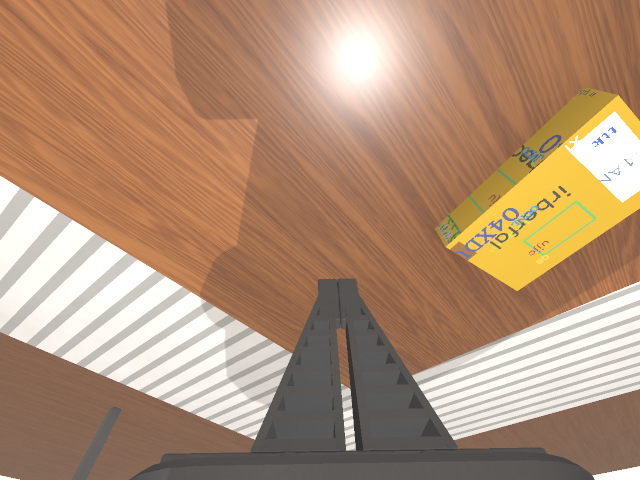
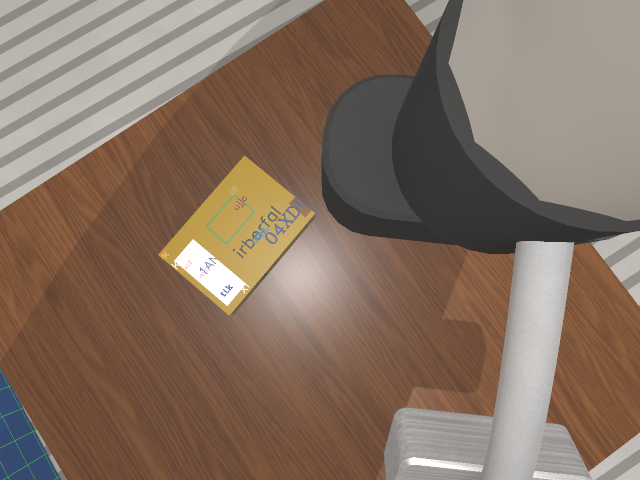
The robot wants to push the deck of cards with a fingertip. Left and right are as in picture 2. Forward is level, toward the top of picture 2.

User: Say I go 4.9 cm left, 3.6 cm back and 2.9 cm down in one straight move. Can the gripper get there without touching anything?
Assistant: Yes
